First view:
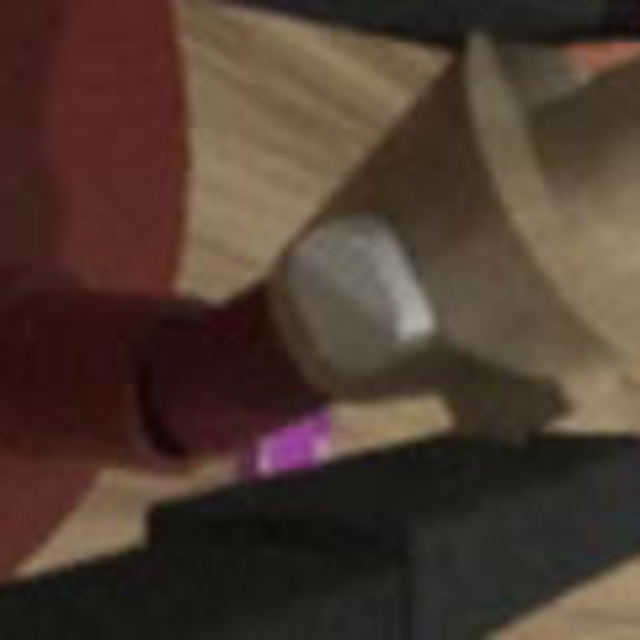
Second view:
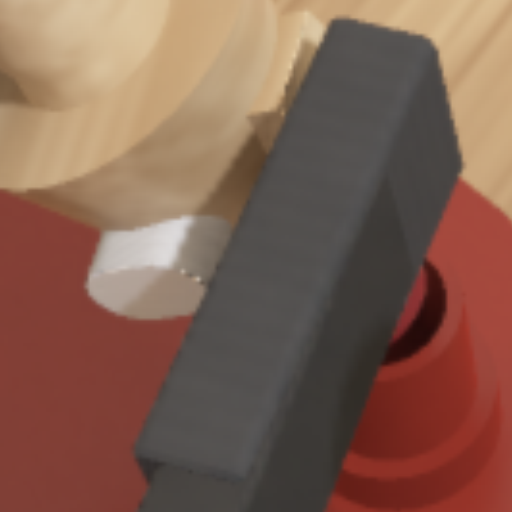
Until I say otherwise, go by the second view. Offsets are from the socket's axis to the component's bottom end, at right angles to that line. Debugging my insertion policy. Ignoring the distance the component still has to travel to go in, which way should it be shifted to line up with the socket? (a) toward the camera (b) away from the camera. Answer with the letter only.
b
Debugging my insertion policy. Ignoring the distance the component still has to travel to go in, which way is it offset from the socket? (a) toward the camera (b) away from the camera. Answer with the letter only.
a
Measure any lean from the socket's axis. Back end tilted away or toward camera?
away
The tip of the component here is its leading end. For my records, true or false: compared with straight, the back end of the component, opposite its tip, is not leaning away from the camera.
False
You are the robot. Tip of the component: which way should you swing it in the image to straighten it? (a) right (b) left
b
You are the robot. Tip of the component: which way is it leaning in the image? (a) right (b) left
a
